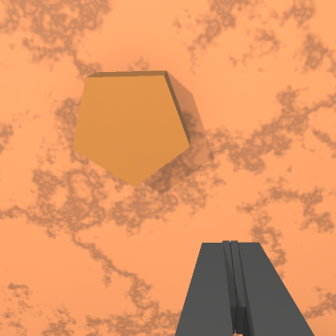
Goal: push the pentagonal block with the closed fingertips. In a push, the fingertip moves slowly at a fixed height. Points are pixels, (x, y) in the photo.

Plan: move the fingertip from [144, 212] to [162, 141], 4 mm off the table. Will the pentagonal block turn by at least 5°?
Yes
